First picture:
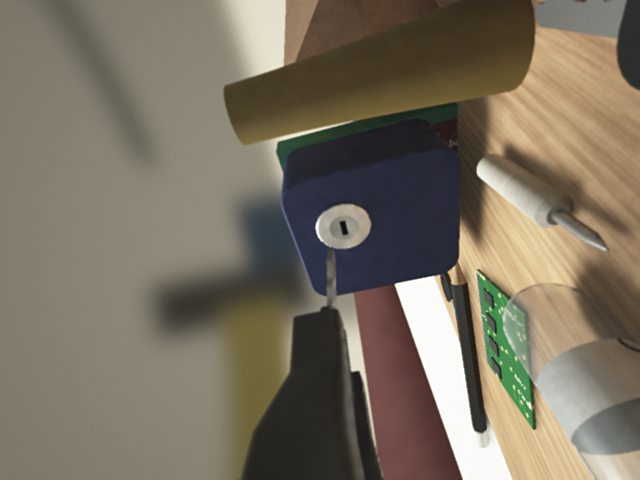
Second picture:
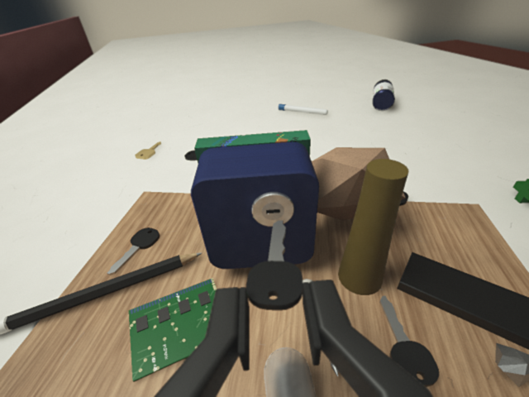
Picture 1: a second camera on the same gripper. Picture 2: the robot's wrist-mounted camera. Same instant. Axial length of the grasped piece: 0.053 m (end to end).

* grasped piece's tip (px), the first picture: (330, 249)
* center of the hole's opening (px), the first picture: (343, 228)
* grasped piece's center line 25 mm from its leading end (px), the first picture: (331, 300)
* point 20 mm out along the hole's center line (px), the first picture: (348, 255)
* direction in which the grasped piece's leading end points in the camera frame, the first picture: [0.02, -0.74, 0.67]
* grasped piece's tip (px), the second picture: (280, 222)
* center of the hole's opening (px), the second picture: (273, 211)
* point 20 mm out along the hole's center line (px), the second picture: (275, 235)
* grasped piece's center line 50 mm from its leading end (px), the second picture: (272, 300)
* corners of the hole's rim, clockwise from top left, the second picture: (266, 209), (279, 208), (280, 212), (266, 213)
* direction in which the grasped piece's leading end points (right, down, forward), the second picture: [0.12, -0.55, 0.83]
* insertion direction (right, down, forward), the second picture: [-0.04, -0.62, 0.78]
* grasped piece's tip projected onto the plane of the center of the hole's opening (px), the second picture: (278, 202)
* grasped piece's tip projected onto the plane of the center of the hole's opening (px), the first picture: (328, 225)
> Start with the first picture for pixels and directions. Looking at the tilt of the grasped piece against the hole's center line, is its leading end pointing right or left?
right
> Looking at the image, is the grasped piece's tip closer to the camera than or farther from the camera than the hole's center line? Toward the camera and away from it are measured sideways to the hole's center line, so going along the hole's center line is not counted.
closer
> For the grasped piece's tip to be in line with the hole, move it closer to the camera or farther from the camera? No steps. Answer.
farther
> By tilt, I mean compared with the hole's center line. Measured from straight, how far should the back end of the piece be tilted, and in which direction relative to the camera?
9°, toward the camera
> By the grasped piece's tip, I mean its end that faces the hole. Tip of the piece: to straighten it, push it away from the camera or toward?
Away
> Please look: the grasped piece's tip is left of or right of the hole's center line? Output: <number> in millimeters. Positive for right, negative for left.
-7
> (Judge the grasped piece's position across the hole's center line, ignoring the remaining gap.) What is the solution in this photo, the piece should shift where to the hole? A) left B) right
B
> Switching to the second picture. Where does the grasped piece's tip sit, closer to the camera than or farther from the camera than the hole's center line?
closer
